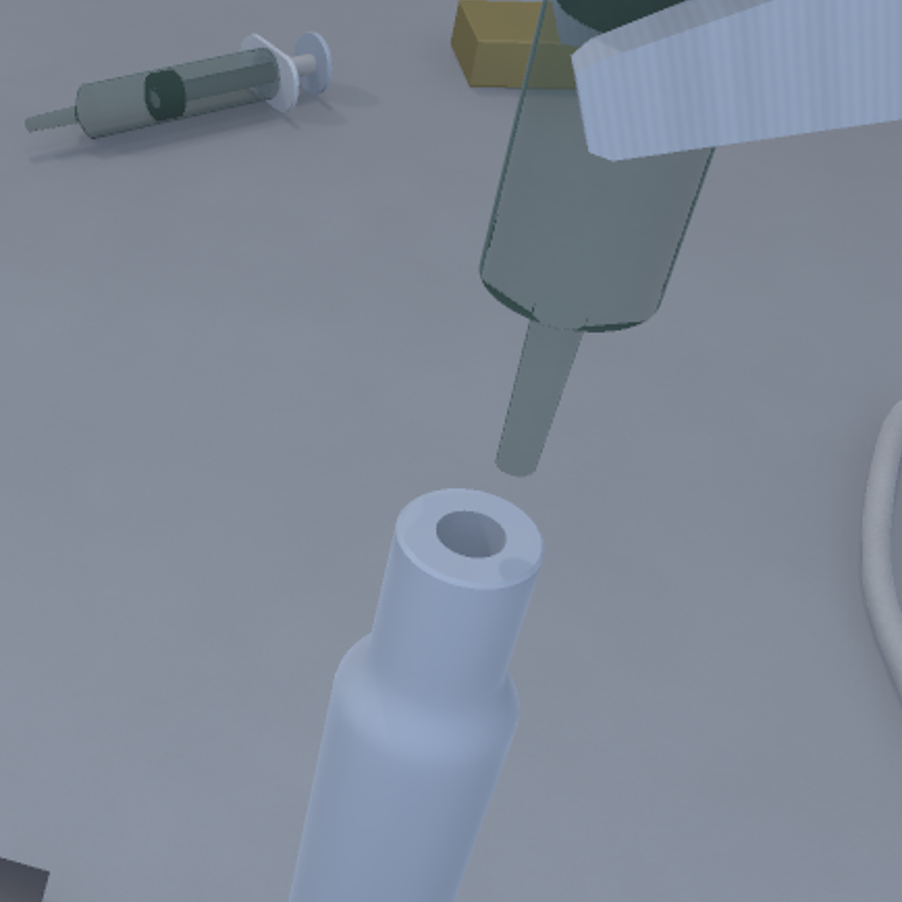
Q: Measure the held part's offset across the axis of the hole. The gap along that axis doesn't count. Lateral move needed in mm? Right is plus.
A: -2 mm
